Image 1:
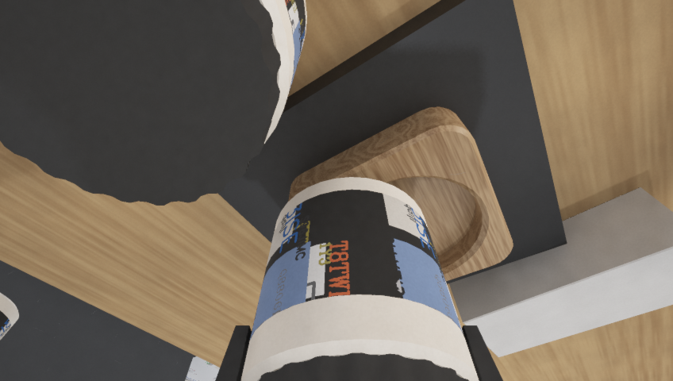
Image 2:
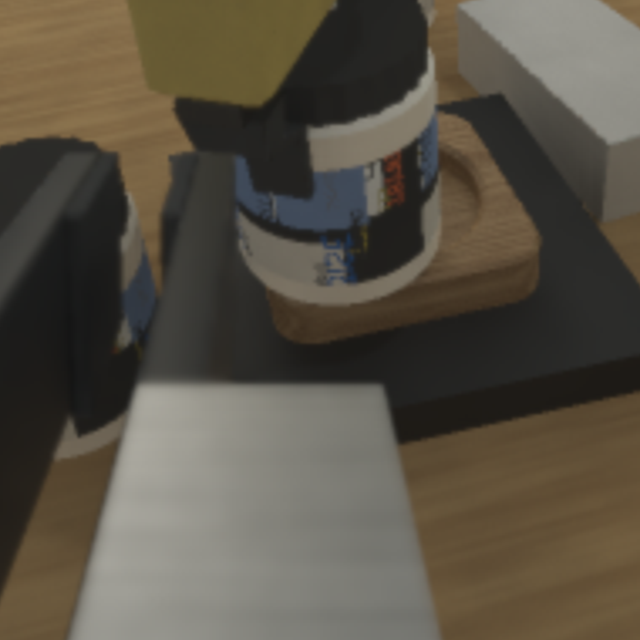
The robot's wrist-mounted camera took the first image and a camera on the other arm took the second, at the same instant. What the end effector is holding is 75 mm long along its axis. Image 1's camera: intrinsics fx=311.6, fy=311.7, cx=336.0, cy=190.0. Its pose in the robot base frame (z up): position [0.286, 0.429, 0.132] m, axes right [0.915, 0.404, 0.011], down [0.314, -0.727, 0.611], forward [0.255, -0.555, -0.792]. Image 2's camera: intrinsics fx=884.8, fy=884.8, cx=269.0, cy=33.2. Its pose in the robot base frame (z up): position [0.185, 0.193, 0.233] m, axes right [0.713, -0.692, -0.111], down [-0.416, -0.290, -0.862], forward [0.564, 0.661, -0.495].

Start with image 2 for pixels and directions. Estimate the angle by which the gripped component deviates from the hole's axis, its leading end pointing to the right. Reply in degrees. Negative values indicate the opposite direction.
1

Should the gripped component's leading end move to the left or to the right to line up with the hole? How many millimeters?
right, 15.4 mm

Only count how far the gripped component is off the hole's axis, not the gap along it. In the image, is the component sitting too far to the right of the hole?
No

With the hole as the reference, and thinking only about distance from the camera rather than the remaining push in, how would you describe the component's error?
Closer to the camera than the target

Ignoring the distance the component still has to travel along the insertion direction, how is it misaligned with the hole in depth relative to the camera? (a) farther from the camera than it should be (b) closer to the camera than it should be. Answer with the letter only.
b
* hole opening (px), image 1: (410,237)
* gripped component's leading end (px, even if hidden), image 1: (350,235)
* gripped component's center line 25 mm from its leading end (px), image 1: (352,285)
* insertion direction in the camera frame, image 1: [-0.01, -0.61, 0.79]
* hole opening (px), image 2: (384,191)
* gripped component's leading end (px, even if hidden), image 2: (339,232)
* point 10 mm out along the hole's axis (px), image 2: (382,167)
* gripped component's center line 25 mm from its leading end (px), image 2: (332,170)
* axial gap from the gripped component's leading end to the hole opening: 4.5 mm
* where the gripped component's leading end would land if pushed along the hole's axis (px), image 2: (340,243)
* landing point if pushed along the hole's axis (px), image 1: (349,227)
